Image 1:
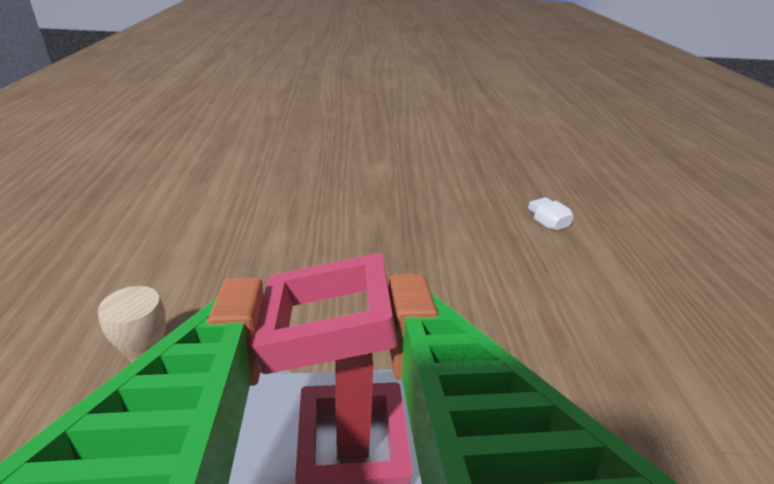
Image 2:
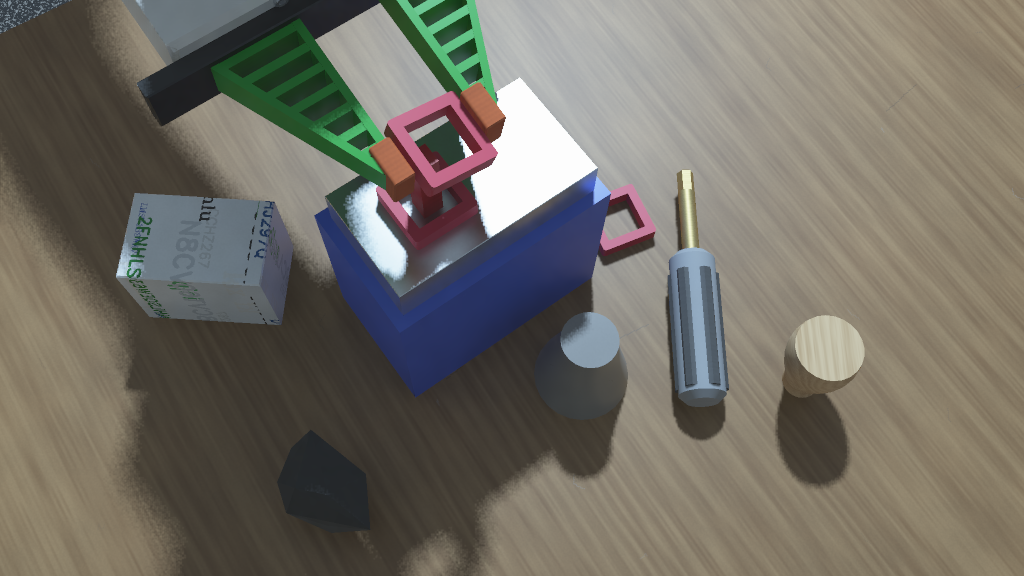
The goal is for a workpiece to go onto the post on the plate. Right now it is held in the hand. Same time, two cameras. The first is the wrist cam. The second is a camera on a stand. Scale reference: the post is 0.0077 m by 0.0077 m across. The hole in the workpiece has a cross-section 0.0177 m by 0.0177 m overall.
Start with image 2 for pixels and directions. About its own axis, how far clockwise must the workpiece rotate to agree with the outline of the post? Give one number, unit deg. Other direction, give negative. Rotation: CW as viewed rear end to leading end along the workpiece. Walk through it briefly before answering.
Across its leading end, its midline runs from [415, 116] to [461, 181]
Matched to the post, that would run from [415, 116] to [461, 181]
So it's rolled about 0°
Answer: 0
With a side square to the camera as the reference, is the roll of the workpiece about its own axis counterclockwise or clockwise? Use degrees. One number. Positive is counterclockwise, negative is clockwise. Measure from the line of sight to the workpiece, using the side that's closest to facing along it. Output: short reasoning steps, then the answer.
Across its leading end, its midline runs from [415, 116] to [461, 181]
Square to the camera, that would run from [400, 130] to [475, 166]
So it's rolled about 34° clockwise
Answer: -34
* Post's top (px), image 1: [353, 352]
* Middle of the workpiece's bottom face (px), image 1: [331, 321]
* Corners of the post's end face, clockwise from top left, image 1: [334, 339], [371, 338], [373, 366], [334, 368]
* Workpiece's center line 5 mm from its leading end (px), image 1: [325, 301]
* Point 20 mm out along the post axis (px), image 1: [354, 277]
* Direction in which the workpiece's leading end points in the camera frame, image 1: [0.18, 0.88, 0.44]
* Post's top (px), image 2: [421, 158]
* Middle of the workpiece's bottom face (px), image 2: [438, 148]
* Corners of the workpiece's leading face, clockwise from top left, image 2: [382, 132], [448, 100], [493, 164], [428, 198]
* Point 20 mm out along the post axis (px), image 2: [417, 125]
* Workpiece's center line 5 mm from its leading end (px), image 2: [442, 140]
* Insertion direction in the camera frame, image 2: [-0.02, 0.38, 0.92]
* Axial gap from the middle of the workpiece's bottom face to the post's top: 6.0 mm
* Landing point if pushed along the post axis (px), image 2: [439, 158]
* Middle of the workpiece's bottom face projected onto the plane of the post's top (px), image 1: [331, 342]
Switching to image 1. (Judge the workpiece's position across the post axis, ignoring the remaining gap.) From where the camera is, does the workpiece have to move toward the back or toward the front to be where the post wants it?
front
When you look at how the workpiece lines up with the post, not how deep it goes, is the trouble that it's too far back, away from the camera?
Yes
